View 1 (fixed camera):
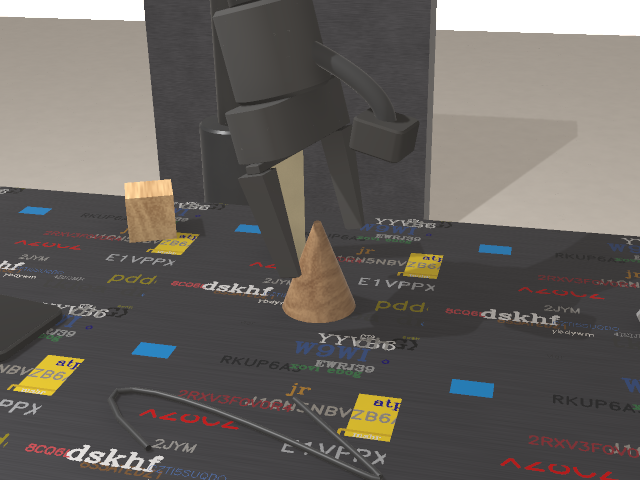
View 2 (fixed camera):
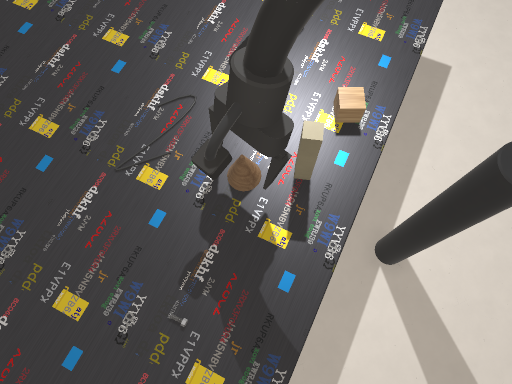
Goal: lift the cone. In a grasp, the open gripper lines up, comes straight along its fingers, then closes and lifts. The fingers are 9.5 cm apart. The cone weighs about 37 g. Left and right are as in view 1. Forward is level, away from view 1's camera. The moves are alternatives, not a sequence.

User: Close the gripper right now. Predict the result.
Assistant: It's held firmly, and lifts cleanly.

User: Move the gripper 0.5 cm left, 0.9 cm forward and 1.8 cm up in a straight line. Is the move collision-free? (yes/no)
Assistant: yes

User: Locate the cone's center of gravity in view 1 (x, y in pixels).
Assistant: [318, 283]

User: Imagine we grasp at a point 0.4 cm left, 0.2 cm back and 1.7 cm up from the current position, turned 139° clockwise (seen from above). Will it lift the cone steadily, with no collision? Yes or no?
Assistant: Yes

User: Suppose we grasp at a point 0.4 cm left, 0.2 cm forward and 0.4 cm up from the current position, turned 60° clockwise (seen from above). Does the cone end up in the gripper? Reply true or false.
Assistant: true

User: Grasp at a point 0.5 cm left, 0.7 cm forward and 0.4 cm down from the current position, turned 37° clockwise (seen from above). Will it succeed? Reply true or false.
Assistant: true
